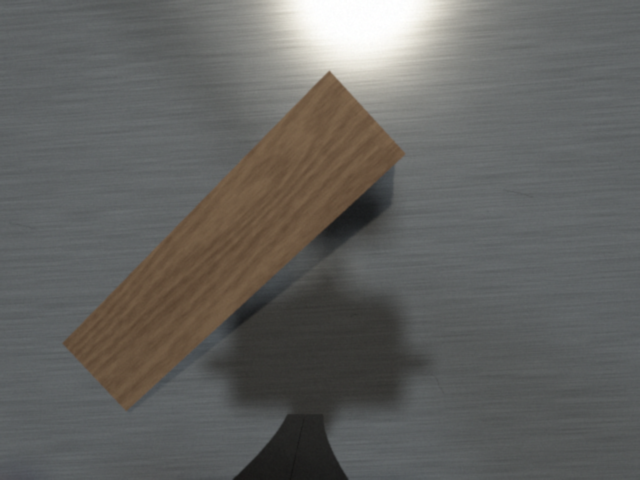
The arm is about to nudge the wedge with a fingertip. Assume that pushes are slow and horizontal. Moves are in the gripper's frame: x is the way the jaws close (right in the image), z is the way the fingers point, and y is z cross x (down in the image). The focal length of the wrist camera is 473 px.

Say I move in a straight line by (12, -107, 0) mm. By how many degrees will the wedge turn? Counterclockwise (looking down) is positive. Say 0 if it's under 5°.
27
